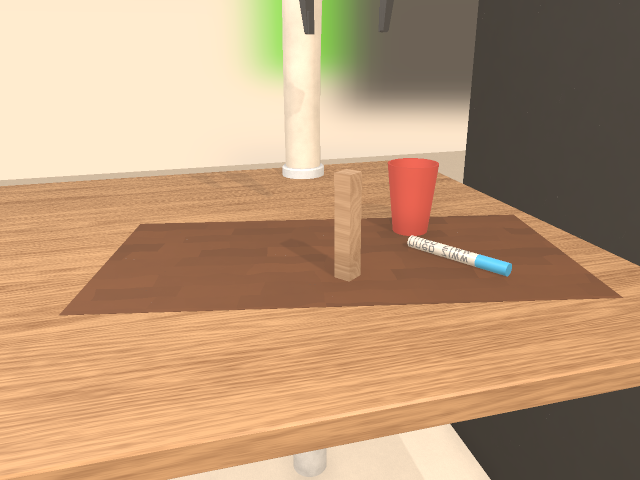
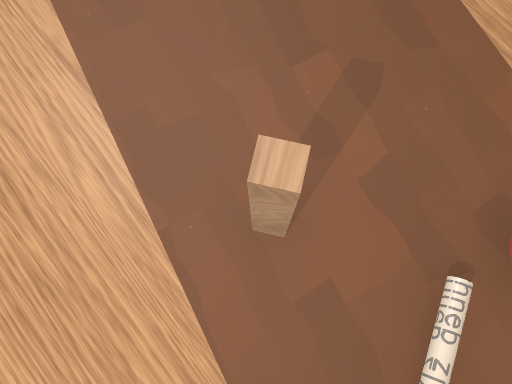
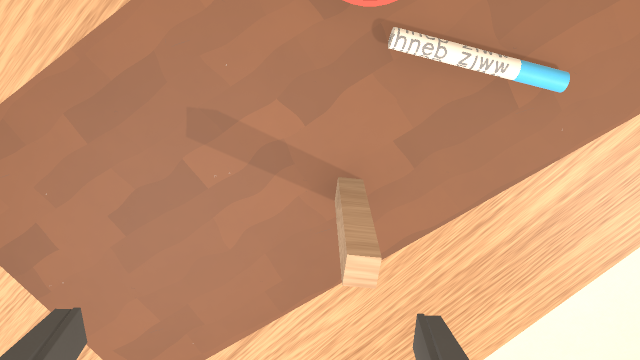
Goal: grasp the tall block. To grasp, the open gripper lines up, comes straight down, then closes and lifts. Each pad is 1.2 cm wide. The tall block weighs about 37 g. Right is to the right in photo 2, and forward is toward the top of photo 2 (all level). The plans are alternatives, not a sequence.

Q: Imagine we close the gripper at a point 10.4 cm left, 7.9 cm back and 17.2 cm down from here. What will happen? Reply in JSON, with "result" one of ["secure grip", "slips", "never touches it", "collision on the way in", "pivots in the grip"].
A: {"result": "collision on the way in"}

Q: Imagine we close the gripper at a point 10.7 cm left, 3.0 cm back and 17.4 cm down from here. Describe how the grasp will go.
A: The fingers miss it, and close on air.

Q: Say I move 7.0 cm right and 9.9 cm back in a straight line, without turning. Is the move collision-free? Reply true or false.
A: true

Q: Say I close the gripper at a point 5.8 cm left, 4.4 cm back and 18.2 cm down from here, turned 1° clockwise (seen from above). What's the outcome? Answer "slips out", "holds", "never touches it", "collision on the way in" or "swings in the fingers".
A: never touches it

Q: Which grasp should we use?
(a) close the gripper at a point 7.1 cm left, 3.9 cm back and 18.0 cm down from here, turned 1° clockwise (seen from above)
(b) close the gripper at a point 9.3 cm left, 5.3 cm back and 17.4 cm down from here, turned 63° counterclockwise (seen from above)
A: (a)

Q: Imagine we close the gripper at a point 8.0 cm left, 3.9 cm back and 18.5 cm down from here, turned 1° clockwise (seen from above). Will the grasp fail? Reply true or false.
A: false
